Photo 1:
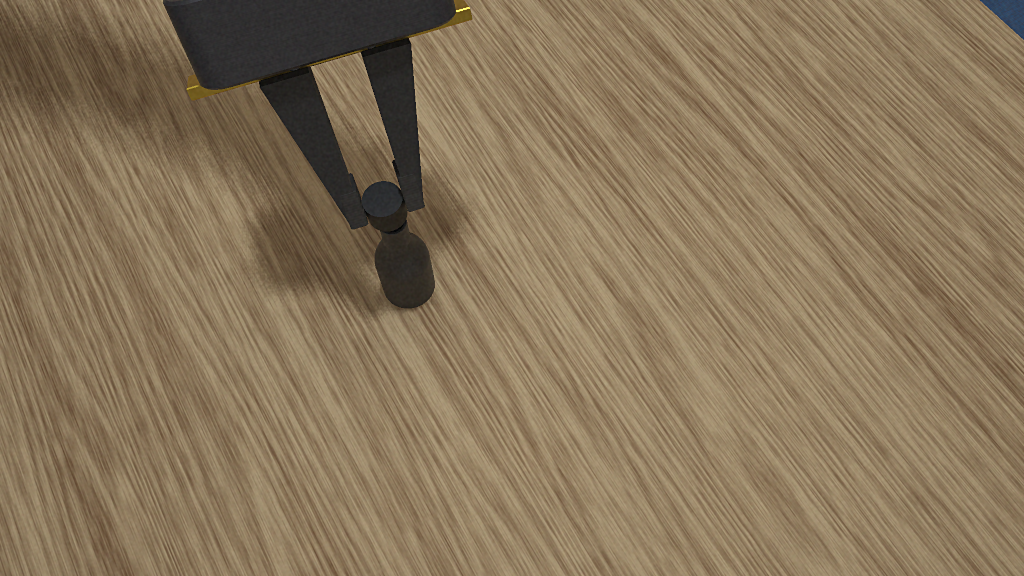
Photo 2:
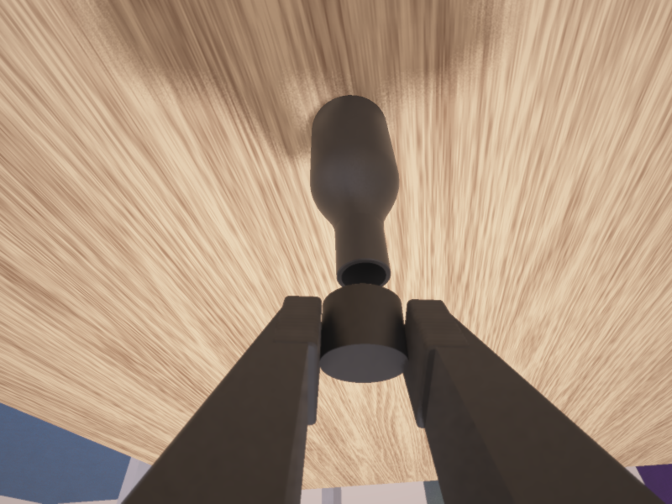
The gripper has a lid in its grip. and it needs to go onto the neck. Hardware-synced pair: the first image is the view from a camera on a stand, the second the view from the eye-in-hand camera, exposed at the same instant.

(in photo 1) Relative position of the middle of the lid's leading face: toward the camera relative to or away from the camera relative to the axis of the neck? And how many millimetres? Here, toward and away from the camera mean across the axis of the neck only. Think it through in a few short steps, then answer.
Photo 1: leading end at (387, 214), neck at (392, 222)
Photo 2: leading end at (361, 306), neck at (363, 277)
Let g be the gap along the axis, d the offset away from photo 1's camera, and s the offset to the right in photo 1
s ≈ -1.2 mm
In photo 1 it looks 4.5 mm out along the axis: 0.51 g + 0.86 d = 4.5
In photo 2 it looks 7.6 mm out along the axis: 0.78 g - 0.61 d + 0.11 s = 7.6
Solving: g = 9.6 mm, d = -0.4 mm
=> toward, 0.4 mm
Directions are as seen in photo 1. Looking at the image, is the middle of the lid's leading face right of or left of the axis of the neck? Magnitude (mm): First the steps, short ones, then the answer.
Leading end at (387, 214), neck at (392, 222)
Gap along the axis ≈ 9.6 mm
Pushed straight on, it lands at (390, 223)
Its miss has a component of 2.3 px left
Scale that way ≈ 1.89 px/mm
Offset = 2.3 / 1.89 = 1.2 mm
=> left, 1.2 mm
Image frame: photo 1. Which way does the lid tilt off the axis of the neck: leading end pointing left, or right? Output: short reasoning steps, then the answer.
Leading end at (387, 214)
10 mm back along its center line: (384, 204)
If it were straight, that would be at (385, 204)
The difference has a component of 0.8 px left
At about 1.97 px/mm, that's 0.8 / 1.97 = 0.4 mm
Its back end leans asin(0.4 / 10) = 2° that way, so its leading end points right
=> right
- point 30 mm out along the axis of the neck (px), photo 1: (384, 192)
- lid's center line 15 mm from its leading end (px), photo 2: (363, 360)
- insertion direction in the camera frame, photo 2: [-0.03, -0.74, 0.68]
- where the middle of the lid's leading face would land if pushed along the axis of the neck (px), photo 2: (359, 278)
